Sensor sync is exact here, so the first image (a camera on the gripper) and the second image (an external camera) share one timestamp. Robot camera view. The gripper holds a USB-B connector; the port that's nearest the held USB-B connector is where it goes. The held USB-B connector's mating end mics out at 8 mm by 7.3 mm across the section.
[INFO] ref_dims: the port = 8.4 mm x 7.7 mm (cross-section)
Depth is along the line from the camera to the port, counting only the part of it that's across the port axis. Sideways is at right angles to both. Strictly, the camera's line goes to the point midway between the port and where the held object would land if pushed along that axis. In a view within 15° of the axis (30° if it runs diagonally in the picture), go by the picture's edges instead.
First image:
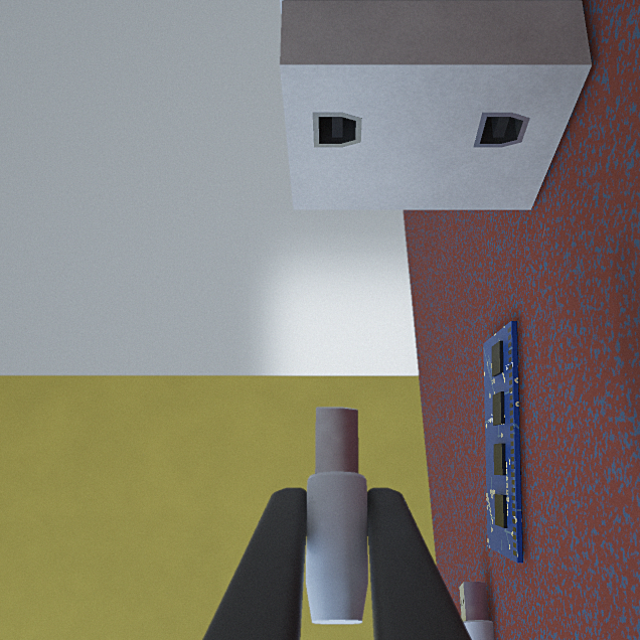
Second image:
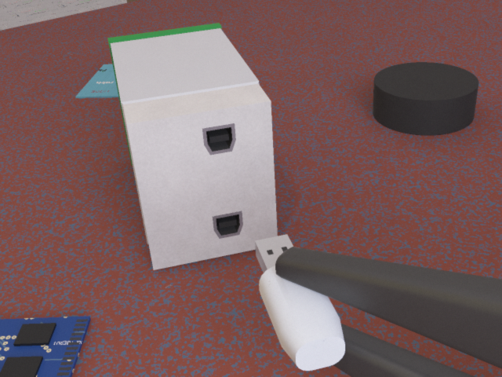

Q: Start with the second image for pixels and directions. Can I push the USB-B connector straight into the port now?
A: Yes. It's lined up and straight, so guide it straight in.

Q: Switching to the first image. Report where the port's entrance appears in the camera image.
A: (337, 130)

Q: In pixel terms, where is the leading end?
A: (337, 413)

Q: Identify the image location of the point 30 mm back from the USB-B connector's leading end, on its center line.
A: (337, 588)

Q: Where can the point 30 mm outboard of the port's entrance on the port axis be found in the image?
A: (337, 256)

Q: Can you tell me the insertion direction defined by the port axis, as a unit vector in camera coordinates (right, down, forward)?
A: [0.00, -0.93, 0.36]

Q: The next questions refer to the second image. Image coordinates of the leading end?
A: (271, 249)

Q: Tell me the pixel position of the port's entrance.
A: (219, 139)

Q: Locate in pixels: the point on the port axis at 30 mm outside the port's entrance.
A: (241, 184)

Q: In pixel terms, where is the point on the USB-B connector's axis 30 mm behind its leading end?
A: (311, 335)

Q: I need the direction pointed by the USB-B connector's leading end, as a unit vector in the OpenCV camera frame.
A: [-0.24, -0.49, 0.83]

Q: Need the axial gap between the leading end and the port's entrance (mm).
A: 61.9 mm

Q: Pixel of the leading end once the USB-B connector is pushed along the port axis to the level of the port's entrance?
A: (219, 139)

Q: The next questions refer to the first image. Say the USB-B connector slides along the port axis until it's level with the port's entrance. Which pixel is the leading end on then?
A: (337, 130)
